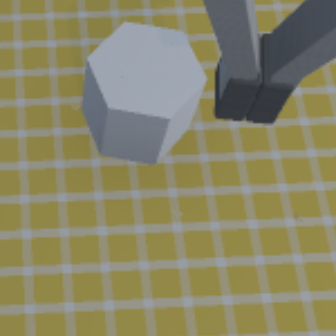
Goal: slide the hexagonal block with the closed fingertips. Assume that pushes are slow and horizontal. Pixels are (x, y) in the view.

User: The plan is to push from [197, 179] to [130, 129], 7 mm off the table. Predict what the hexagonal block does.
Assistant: It slides, and turns clockwise by about 45° (seen from above).

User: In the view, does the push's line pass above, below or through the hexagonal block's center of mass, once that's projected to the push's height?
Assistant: Below it

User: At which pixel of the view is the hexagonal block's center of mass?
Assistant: [140, 95]

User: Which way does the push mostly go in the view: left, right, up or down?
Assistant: left
